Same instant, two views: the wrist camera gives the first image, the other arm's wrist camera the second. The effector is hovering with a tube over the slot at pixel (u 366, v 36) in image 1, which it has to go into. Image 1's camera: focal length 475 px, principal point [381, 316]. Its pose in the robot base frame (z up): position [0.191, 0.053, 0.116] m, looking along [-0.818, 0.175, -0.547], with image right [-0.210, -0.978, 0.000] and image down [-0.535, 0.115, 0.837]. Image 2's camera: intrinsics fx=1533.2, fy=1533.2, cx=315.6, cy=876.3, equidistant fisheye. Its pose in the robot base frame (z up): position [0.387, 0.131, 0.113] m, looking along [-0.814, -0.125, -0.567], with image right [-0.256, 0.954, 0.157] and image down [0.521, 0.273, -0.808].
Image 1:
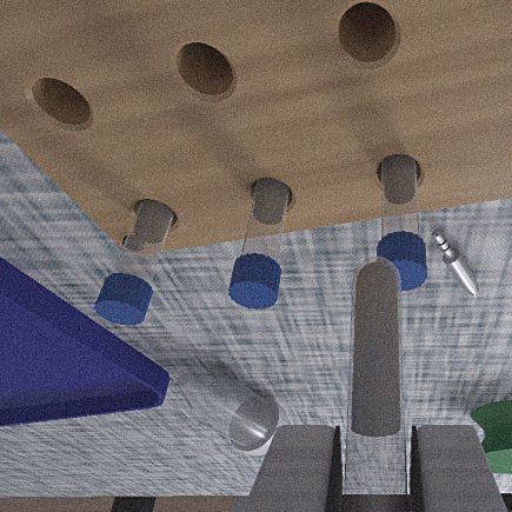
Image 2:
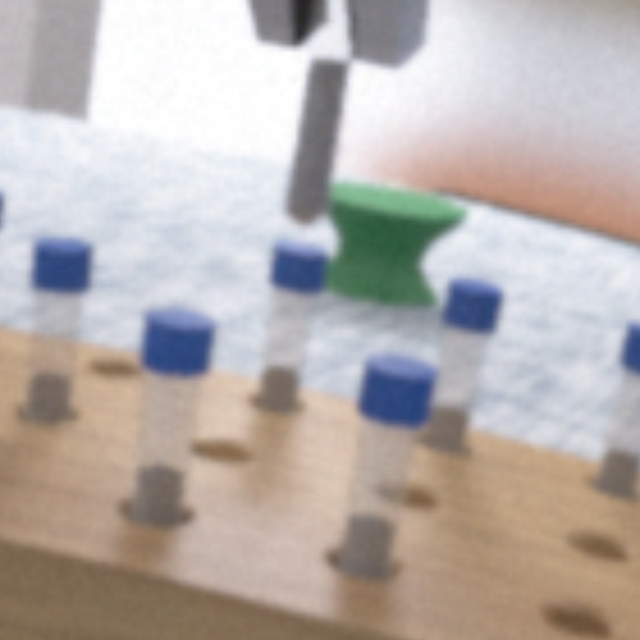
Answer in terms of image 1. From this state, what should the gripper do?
Move the tube 2.4 mm left and 20.3 mm toward the camera. Then push it straight in.
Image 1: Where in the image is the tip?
[376, 262]
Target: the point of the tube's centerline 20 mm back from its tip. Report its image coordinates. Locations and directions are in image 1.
[376, 363]
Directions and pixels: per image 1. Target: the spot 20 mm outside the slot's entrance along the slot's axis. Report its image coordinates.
[364, 100]
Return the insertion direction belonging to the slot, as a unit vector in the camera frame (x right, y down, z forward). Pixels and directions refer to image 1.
[0.00, -0.84, 0.55]
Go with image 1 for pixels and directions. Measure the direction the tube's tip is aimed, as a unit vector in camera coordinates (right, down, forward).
[0.00, -0.84, 0.55]
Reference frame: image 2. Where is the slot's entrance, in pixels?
[223, 450]
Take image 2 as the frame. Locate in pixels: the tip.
[302, 228]
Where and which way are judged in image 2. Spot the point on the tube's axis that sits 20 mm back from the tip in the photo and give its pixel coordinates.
[320, 117]
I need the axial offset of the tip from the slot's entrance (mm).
36.4 mm
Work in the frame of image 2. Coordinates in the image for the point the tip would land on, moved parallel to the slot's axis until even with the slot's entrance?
[271, 422]
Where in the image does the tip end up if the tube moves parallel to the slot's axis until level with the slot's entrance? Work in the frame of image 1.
[377, 133]
